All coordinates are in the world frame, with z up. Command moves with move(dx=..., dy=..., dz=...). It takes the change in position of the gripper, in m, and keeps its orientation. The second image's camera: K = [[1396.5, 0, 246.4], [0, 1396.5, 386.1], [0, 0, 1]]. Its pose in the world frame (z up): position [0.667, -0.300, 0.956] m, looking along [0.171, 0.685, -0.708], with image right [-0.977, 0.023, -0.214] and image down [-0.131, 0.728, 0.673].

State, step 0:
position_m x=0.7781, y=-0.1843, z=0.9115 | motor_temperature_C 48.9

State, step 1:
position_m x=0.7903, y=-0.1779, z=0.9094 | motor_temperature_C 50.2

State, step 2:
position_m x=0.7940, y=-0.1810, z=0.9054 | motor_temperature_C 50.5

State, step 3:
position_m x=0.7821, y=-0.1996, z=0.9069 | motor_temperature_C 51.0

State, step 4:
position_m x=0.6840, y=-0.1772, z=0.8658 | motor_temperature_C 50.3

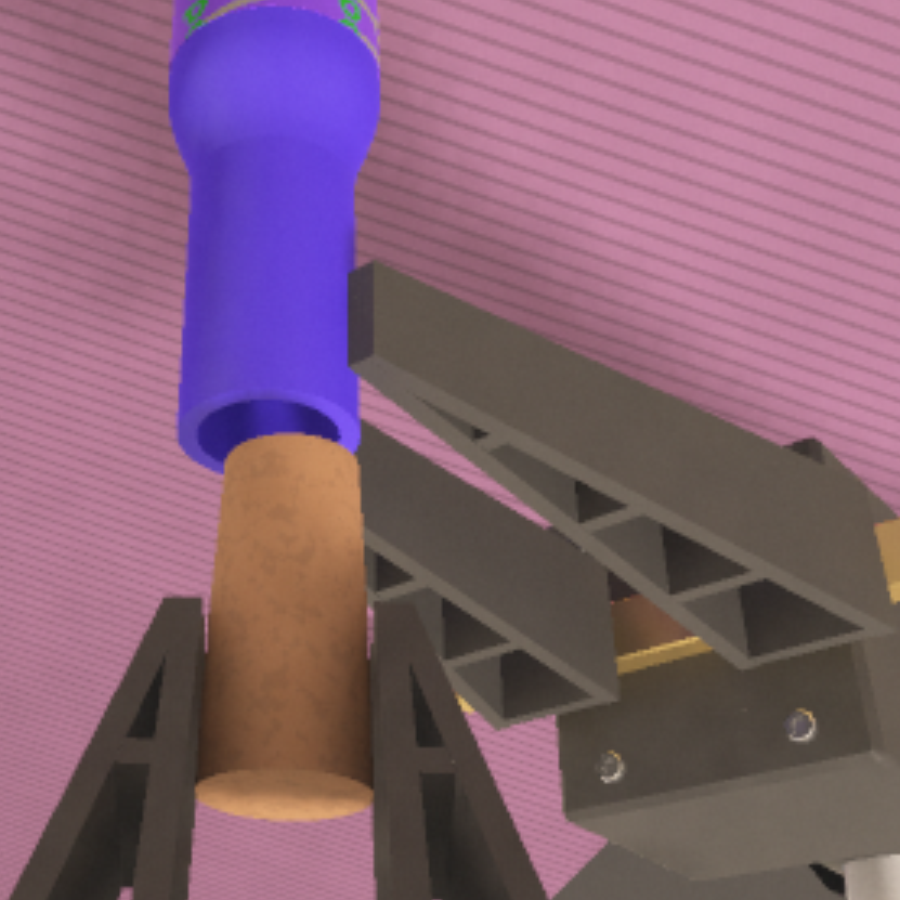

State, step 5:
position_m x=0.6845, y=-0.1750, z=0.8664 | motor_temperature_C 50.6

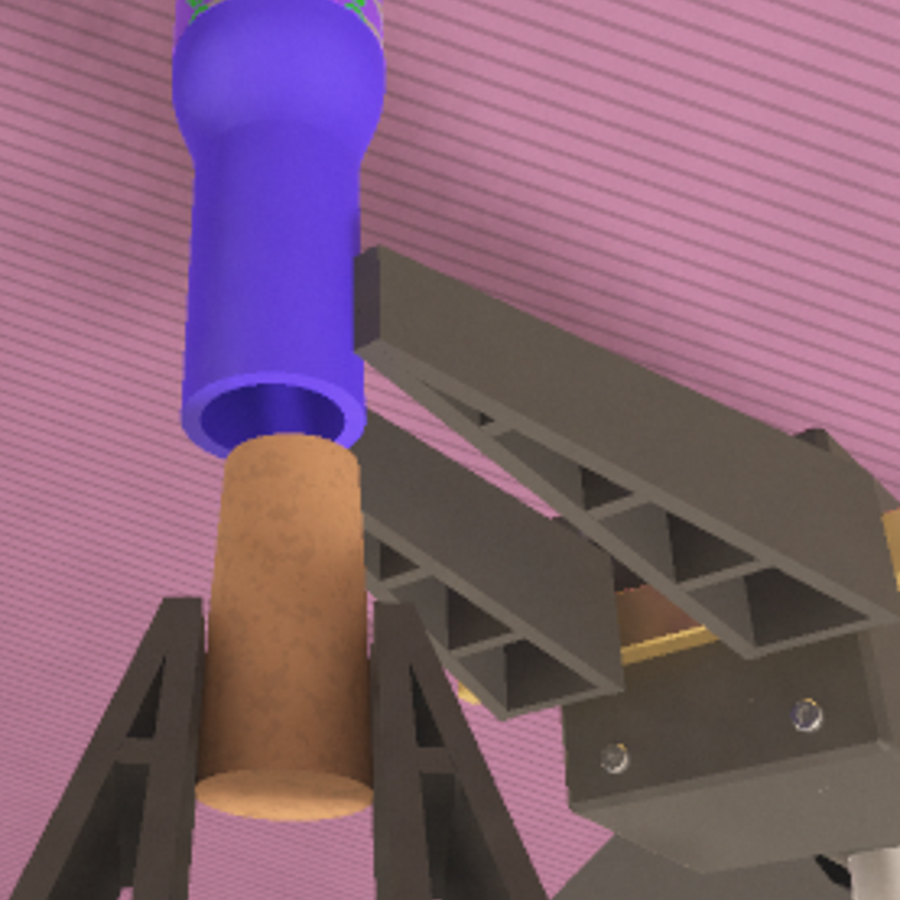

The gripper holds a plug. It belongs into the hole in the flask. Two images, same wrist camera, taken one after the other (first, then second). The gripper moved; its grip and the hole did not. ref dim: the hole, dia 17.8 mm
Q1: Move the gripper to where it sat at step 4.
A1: move(dx=-0.0005, dy=-0.0022, dz=-0.0006)
